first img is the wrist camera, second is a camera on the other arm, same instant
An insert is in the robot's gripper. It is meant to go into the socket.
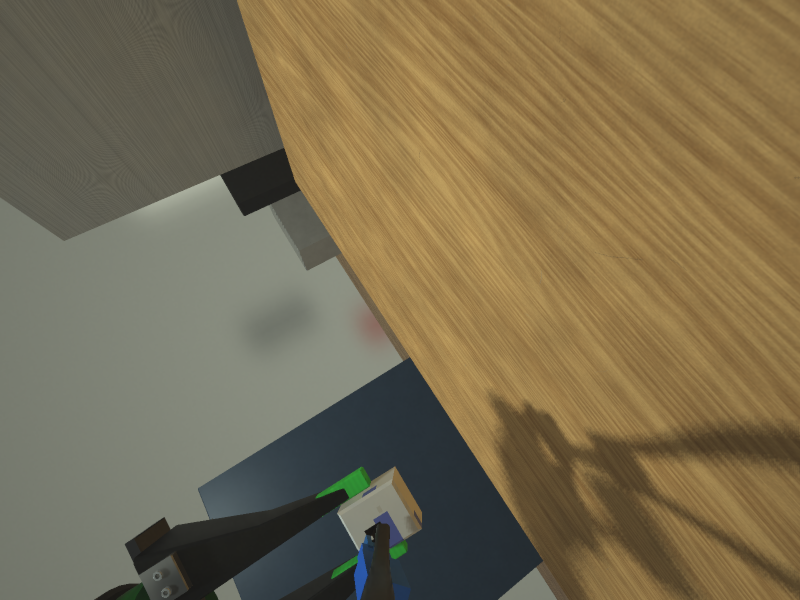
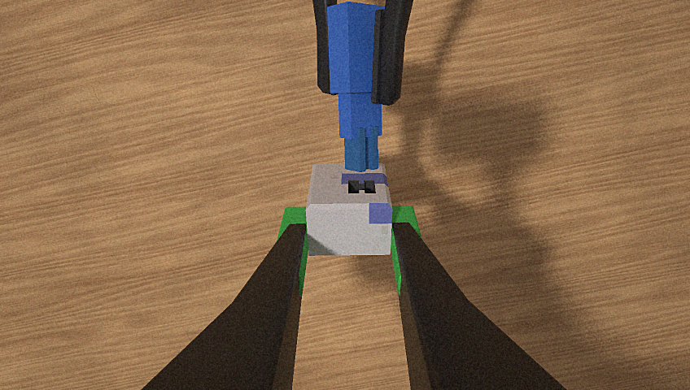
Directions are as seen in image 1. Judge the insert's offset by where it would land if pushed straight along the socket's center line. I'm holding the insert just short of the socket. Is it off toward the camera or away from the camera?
It's off away from the camera.

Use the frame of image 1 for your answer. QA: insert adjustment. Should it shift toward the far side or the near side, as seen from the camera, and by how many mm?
Near side, 1 mm

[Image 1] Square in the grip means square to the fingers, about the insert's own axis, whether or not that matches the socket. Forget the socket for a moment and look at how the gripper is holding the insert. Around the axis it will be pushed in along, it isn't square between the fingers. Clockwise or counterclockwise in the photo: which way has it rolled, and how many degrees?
clockwise, 16 degrees

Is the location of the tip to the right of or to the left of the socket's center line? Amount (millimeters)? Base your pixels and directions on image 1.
2 mm left

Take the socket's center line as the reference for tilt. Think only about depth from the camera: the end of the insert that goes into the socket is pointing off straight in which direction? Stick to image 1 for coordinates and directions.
Away from the camera

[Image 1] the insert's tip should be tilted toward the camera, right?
yes

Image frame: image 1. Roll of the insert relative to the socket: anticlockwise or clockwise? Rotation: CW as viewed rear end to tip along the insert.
Anticlockwise
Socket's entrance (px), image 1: (377,534)
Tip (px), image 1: (370,545)
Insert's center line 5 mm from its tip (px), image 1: (372,549)
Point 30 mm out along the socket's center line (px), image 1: (368,575)
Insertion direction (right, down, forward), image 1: [0.05, 0.10, 0.99]
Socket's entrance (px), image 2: (361,186)
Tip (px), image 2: (361,169)
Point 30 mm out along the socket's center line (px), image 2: (362,93)
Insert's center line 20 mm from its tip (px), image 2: (360,102)
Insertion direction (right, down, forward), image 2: [0.01, 0.87, 0.50]
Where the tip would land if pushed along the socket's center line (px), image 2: (361,189)
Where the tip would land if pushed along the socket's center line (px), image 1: (373,536)
